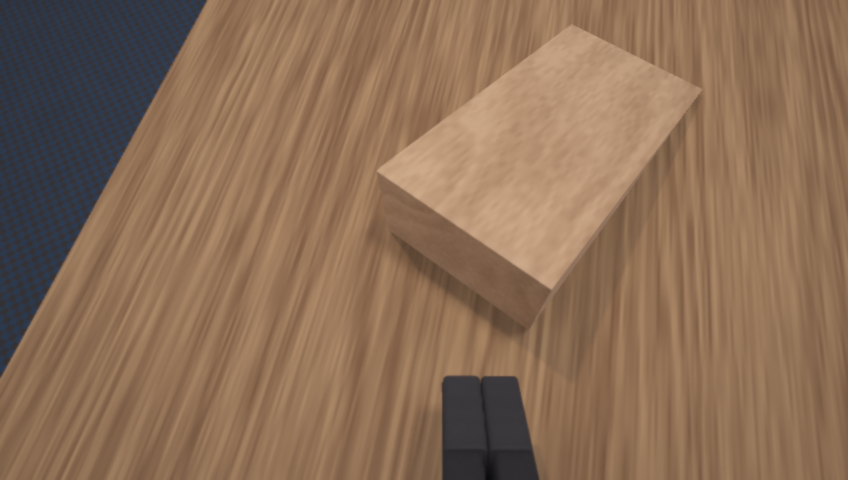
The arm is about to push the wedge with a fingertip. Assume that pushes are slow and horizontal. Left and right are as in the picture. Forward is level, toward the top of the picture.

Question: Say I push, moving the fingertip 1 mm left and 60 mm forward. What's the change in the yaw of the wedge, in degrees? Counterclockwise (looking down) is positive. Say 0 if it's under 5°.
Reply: -11

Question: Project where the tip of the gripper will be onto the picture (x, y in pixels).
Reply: (465, 200)

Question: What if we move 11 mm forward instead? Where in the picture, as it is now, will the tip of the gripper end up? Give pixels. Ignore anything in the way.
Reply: (477, 363)
